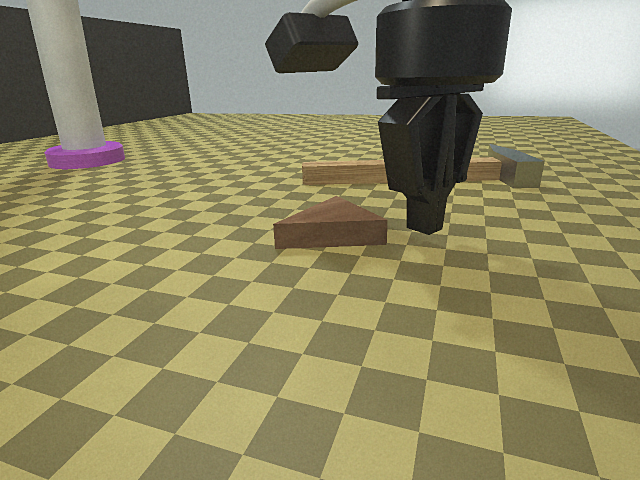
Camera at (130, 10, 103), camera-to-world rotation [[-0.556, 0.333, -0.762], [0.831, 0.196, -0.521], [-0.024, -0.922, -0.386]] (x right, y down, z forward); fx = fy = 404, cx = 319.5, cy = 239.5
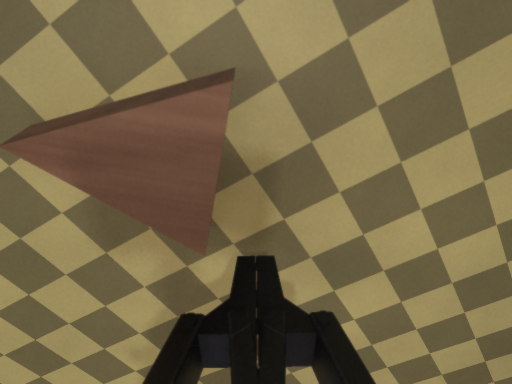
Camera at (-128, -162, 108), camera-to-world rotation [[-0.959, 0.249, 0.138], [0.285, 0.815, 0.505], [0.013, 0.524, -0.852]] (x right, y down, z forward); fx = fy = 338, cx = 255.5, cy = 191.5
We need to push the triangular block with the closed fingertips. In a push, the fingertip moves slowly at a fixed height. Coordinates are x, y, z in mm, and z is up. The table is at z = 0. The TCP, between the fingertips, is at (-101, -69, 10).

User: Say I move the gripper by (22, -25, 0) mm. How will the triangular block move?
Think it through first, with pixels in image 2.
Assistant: The push goes from (256, 272) to (179, 236).
In image 2, it goes mostly left.
The center of mass is at (154, 158).
The push's line passes below the center of mass.
Pushing left, below the center of mass, turns it clockwise.
Answer: It slides, and turns clockwise by about 25° (seen from above).

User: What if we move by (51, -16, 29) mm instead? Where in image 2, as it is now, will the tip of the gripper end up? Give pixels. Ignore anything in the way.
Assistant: (92, 336)
